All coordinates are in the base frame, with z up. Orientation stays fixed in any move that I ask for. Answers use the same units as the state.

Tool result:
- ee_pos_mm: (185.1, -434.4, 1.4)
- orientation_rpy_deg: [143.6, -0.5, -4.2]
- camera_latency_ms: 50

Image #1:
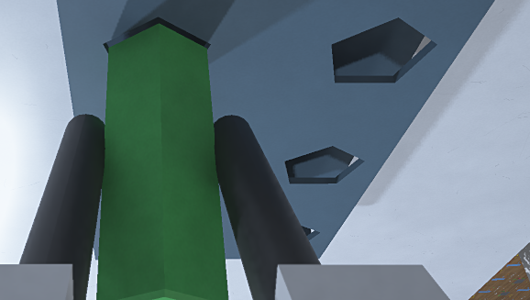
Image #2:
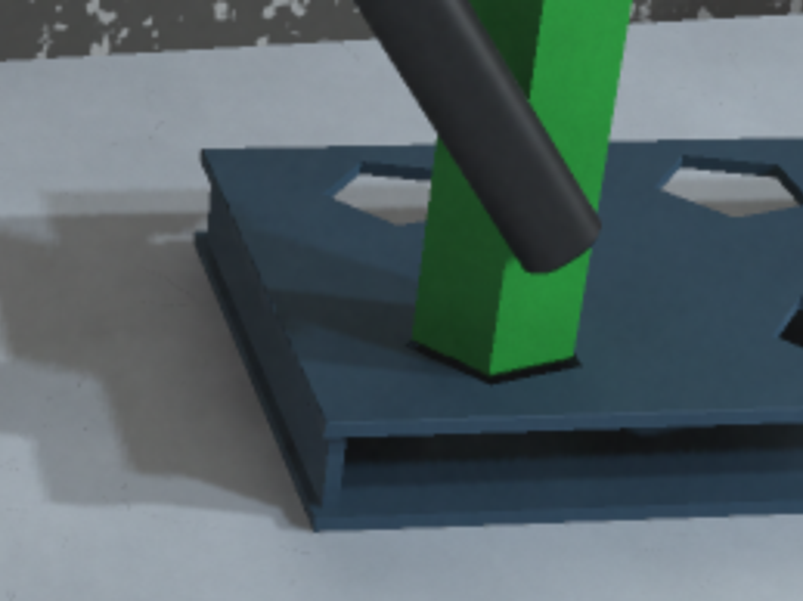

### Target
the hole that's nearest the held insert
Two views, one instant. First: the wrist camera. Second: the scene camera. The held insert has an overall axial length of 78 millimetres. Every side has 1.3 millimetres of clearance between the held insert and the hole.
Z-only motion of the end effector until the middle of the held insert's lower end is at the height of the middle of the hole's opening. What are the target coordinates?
(185.1, -434.4, 1.1)
